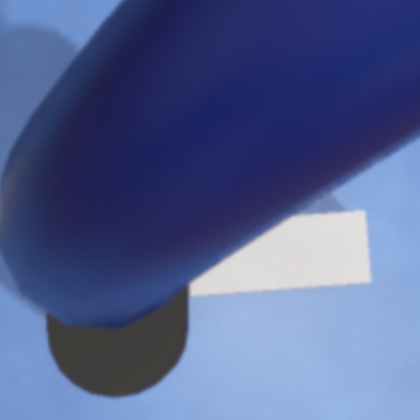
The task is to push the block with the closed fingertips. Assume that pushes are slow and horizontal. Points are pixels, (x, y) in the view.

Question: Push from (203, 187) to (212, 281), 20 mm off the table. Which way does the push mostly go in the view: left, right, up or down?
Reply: down

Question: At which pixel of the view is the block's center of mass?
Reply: (273, 255)

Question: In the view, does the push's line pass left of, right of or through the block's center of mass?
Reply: Left of it

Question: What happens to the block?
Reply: It slides, and turns counterclockwise by about 45° (seen from above).
